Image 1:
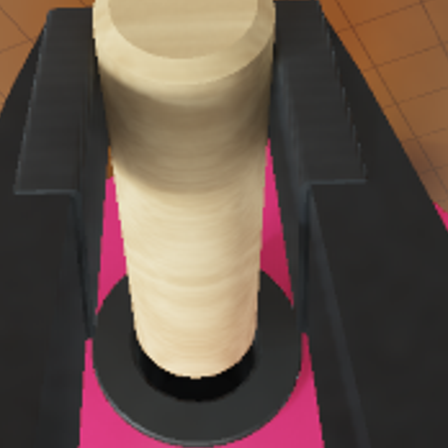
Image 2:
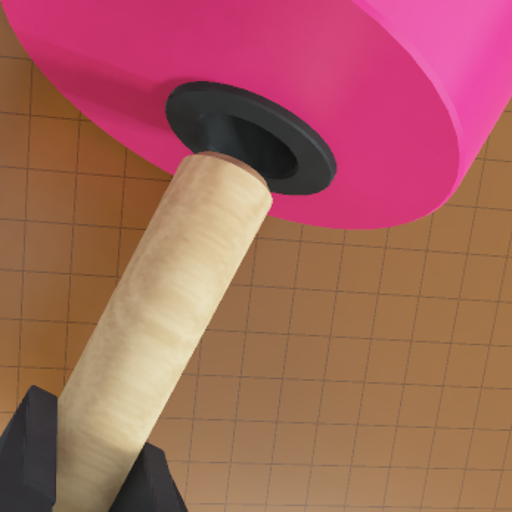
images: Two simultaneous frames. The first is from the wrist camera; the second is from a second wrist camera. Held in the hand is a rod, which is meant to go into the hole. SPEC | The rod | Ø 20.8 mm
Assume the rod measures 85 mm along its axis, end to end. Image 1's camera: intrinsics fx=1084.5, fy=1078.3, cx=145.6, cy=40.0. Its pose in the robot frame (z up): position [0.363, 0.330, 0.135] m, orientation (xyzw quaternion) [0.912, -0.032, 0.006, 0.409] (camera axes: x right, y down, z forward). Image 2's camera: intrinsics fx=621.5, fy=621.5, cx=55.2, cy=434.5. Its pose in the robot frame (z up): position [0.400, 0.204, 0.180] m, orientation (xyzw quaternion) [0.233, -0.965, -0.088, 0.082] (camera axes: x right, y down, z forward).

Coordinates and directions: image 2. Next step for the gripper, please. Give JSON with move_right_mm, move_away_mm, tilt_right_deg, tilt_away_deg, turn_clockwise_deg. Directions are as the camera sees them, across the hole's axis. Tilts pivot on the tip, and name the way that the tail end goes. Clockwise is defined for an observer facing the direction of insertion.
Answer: {"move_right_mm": 0.0, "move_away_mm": 0.0, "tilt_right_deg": -1, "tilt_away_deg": 2, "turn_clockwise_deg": 0}
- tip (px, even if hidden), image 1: (195, 323)
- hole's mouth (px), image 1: (196, 339)
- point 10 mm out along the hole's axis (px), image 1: (195, 313)
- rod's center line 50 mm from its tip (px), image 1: (189, 169)
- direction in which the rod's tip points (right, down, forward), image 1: [0.05, 0.63, 0.77]
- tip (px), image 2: (230, 175)
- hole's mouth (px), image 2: (244, 147)
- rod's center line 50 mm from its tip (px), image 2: (117, 390)
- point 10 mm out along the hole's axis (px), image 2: (220, 192)
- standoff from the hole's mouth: 6.1 mm
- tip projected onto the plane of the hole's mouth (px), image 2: (244, 147)
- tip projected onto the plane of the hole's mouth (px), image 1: (196, 339)
